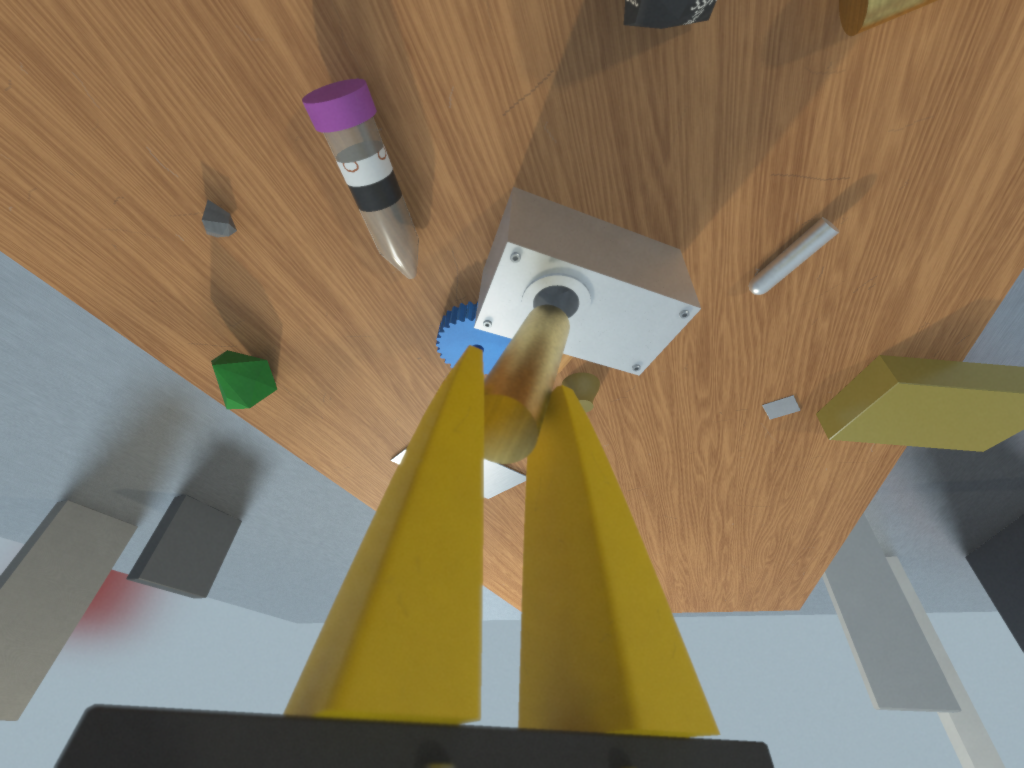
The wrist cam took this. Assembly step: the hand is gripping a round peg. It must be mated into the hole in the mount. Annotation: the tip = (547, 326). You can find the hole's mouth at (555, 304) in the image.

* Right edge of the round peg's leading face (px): (569, 327)
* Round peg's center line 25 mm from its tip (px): (538, 344)
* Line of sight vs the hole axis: 40°
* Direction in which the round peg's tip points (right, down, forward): [0.21, -0.41, 0.89]
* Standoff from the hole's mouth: 12.3 mm
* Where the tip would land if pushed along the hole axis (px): (547, 309)

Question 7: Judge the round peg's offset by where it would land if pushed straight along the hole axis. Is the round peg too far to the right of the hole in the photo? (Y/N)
N

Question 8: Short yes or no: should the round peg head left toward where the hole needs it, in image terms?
No

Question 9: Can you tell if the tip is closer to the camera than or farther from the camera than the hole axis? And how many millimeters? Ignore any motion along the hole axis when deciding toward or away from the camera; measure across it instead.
3.0 mm farther

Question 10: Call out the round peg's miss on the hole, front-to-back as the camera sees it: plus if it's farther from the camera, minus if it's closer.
+3.0 mm

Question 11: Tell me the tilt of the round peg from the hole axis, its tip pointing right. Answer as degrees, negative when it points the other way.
7

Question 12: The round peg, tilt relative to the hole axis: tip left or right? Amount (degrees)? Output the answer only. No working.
7° right

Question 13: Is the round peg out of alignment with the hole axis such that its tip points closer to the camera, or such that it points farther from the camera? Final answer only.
Farther
